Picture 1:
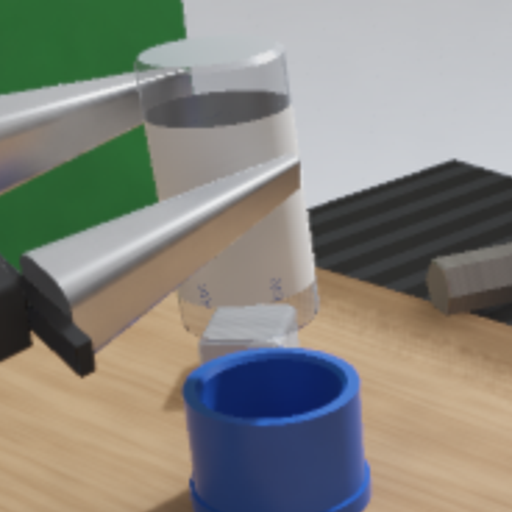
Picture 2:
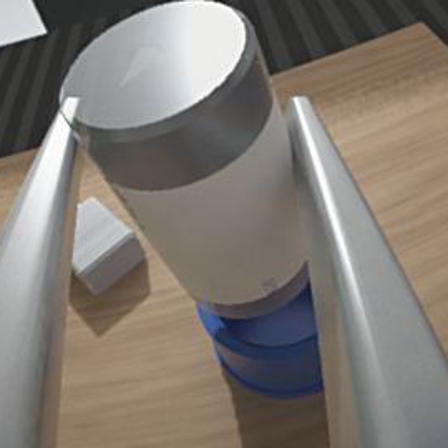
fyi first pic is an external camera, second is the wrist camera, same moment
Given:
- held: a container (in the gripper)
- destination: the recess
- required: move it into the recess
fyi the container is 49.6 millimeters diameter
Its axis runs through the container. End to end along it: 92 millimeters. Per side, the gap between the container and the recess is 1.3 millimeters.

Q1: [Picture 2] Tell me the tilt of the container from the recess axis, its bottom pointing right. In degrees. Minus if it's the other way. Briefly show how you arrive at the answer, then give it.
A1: Bottom at (249, 257)
50 mm back along its center line: (206, 170)
If it were straight, that would be at (218, 165)
The difference has a component of 13.2 px left
At about 3.56 px/mm, that's 13.2 / 3.56 = 3.7 mm
Its rear end leans asin(3.7 / 50) = 4° that way, so its bottom points right
So: 4

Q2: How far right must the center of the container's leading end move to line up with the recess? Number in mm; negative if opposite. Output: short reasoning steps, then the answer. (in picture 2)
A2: Bottom at (249, 257), recess at (278, 282)
Gap along the axis ≈ 23.4 mm
Pushed straight in, it lands at (260, 287)
Its miss has a component of 19.0 px left
Scale that way ≈ 2.64 px/mm
Offset = 19.0 / 2.64 = 7.2 mm
So: 7.2

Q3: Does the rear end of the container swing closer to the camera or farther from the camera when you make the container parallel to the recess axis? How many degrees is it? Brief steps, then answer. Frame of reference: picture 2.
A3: If it were straight, the container would be seen about 33° from end-on
It's seen about 33° from end-on
Its rear end leans 33 - 33 = 0°
So: 0°
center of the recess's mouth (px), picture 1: (271, 384)
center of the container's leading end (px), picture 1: (251, 319)
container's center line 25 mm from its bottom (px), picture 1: (240, 251)
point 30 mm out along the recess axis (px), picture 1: (263, 307)
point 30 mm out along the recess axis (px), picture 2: (266, 241)
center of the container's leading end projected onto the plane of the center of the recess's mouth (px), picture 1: (257, 378)
